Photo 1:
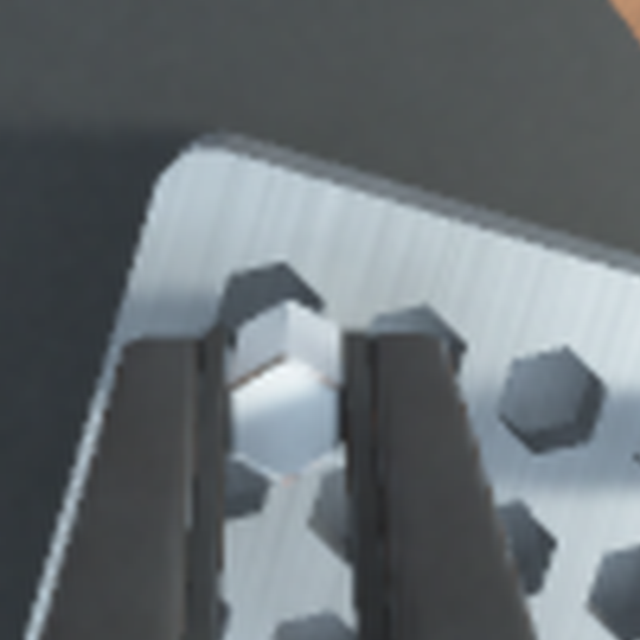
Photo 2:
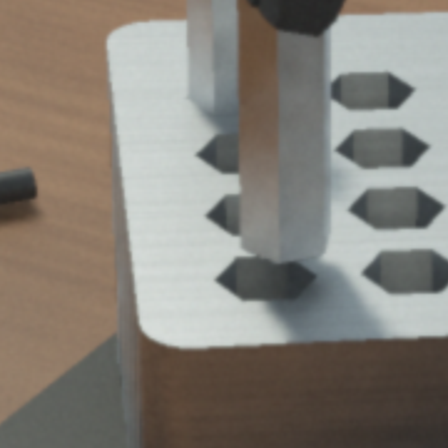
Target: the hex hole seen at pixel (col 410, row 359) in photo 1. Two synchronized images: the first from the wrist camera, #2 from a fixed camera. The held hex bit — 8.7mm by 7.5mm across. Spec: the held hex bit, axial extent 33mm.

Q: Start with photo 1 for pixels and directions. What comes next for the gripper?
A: Roll the held hex bit 17° clockwise, as seen from its rear end. Move the held hex bit 9.7 mm right and 0.8 mm down in the image. Then guide it straight in.
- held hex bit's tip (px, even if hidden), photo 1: [289, 353]
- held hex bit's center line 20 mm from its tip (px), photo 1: [286, 390]
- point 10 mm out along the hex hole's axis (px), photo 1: [418, 377]
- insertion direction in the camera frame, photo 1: [-0.01, -0.17, 0.98]
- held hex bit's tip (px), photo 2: [286, 244]
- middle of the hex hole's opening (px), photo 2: [254, 214]
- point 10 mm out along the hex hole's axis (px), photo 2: [253, 116]
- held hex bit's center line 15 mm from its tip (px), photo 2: [285, 94]
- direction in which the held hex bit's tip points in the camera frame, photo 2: [-0.06, 0.83, 0.55]
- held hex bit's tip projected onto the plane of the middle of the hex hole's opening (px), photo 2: [286, 264]
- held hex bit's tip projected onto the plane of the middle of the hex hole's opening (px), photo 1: [289, 349]
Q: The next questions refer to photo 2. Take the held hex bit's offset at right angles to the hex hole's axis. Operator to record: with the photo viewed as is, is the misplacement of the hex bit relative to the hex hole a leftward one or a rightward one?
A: Rightward
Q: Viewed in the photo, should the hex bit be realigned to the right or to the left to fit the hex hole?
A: Left
